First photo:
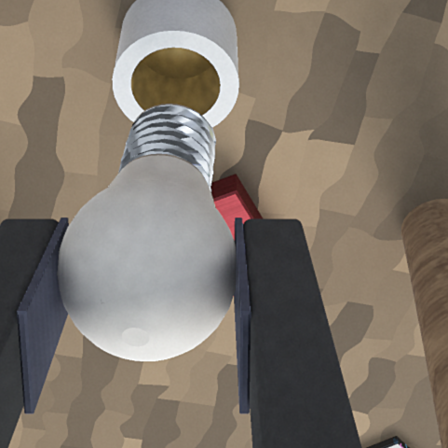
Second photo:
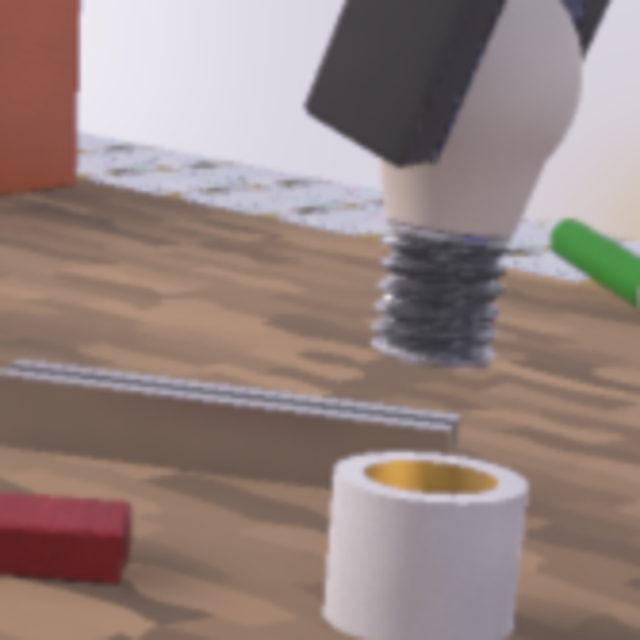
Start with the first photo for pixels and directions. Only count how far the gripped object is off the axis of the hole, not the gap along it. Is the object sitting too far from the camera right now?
Yes

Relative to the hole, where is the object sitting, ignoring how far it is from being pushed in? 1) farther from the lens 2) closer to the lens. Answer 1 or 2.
1

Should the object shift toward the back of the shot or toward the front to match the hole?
Toward the front

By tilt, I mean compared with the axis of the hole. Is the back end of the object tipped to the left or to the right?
left

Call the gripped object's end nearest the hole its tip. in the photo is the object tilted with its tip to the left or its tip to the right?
right

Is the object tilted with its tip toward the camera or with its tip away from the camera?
It's tilted 2° with its tip away from the camera.

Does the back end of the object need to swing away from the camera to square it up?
Yes

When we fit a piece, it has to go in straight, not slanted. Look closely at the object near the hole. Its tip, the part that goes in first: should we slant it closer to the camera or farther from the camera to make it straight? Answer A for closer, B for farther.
A
